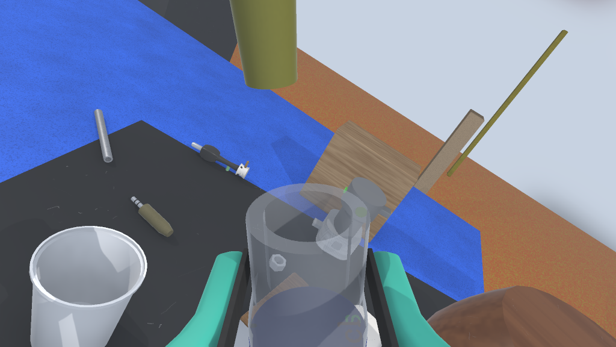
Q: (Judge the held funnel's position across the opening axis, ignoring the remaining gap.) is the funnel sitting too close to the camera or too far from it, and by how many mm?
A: too far from the camera, 1.7 mm
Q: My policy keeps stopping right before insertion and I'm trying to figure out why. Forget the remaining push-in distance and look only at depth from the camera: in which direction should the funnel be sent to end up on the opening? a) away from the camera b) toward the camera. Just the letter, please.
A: b
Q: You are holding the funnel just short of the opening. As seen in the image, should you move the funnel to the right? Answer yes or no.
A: Yes
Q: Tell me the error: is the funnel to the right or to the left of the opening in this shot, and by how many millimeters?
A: To the left, 6.2 millimeters
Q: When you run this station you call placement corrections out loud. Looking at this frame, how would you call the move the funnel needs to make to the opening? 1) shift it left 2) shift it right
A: 2
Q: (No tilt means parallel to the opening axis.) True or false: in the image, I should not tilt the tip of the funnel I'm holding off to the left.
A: False
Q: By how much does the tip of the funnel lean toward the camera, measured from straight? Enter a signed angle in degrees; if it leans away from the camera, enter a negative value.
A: -4°
